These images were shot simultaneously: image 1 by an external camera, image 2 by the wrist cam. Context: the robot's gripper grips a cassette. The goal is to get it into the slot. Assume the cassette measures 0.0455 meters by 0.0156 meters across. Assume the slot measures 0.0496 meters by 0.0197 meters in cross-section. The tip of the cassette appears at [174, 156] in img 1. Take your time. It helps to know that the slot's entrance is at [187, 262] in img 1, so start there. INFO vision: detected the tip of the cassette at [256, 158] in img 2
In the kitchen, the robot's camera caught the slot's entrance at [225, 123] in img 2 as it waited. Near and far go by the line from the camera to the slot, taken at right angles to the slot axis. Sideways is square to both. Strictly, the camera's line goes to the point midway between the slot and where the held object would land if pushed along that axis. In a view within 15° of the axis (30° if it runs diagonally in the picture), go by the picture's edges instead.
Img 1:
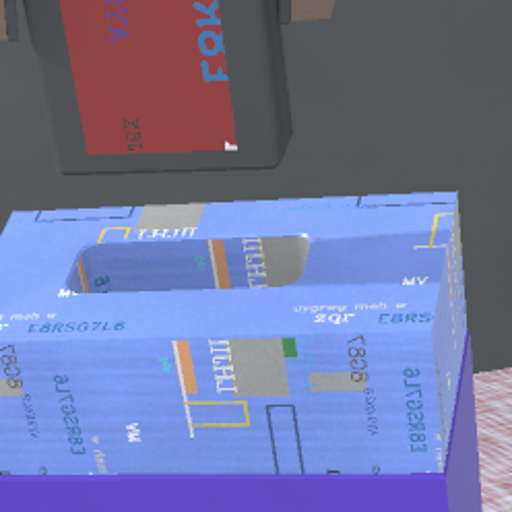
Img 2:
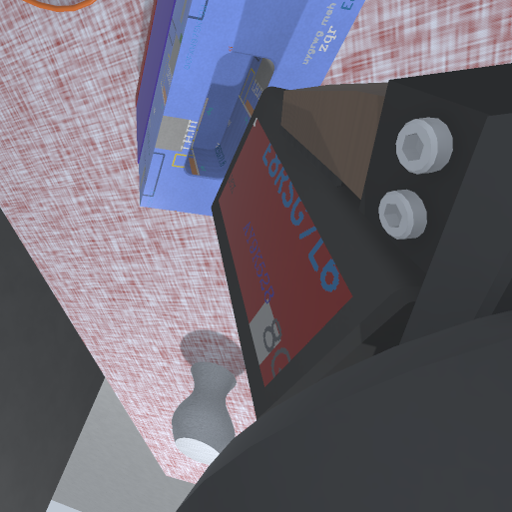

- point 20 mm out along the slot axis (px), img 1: [172, 176]
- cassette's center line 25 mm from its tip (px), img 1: [155, 35]
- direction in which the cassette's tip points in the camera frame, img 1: [0.17, 0.76, 0.63]
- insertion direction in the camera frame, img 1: [0.18, 0.74, 0.65]
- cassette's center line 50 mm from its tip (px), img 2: [314, 287]
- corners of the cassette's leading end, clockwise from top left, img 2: [266, 88], [311, 97], [249, 213], [213, 206]
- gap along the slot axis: 27 mm
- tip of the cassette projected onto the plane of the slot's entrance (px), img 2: [237, 119]
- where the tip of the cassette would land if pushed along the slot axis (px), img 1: [195, 272]

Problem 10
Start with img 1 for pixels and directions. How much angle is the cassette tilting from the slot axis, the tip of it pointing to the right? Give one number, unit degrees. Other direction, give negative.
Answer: -1

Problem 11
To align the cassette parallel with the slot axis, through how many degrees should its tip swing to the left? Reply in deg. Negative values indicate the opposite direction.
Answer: -1

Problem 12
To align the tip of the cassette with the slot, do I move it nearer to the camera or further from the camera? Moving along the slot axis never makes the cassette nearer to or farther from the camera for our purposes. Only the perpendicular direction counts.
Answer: further

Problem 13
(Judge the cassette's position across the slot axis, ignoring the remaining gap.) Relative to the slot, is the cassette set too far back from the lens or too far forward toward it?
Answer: Too far forward toward the lens, 4 mm.

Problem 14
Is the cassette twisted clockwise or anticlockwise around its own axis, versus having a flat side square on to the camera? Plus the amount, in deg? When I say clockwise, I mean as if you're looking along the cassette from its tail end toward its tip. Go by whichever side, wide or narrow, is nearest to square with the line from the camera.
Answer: clockwise, 17 degrees

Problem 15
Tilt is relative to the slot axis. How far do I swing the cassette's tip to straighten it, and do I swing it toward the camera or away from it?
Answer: 2°, away from the camera

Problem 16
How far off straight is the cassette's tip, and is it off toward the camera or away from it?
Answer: 2°, toward the camera

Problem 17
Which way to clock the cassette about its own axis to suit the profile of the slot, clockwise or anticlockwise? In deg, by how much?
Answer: anticlockwise, 1 degree

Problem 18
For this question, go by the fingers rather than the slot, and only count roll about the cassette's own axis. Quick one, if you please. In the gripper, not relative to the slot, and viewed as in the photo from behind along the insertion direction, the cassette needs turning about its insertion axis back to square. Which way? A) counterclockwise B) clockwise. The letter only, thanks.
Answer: A

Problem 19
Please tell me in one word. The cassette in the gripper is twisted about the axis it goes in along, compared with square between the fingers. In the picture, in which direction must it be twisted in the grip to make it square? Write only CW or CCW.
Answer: CCW
